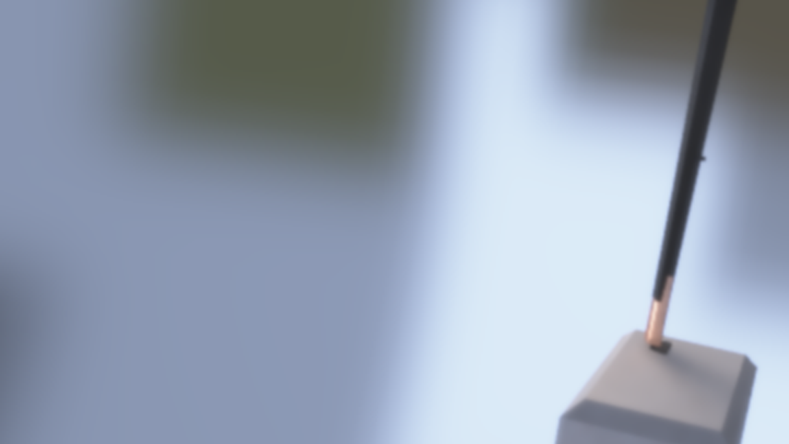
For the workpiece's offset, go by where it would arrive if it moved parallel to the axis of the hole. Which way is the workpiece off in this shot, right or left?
It's off to the left.
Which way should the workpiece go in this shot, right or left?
It should go right.
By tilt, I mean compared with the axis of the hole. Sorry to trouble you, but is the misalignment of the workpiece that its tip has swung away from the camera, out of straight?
No
